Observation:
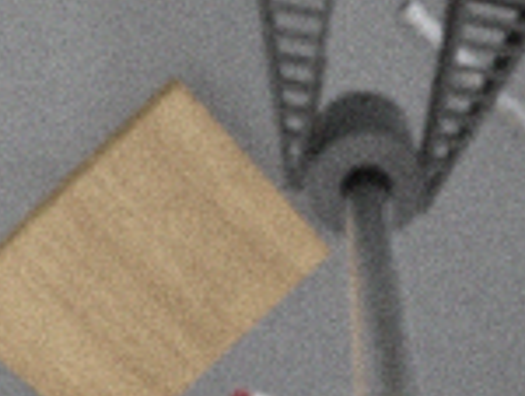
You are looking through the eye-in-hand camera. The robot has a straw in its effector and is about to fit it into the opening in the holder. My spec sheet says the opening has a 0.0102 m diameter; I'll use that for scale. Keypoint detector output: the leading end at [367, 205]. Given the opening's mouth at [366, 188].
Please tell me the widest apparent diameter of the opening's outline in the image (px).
53

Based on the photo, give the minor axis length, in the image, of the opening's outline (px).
50

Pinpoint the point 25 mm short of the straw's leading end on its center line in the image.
[372, 246]

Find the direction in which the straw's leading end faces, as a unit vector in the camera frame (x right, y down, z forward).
[0.03, -0.29, 0.96]

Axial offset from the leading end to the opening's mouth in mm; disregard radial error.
0.4 mm

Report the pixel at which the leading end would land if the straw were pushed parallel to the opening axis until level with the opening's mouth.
[367, 204]

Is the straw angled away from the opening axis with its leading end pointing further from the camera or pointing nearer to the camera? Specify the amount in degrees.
2.7 deg further

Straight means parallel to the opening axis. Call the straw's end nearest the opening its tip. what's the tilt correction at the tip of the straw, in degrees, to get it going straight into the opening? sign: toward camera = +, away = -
+2.7°

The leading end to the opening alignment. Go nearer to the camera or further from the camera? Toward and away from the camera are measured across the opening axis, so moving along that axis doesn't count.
nearer
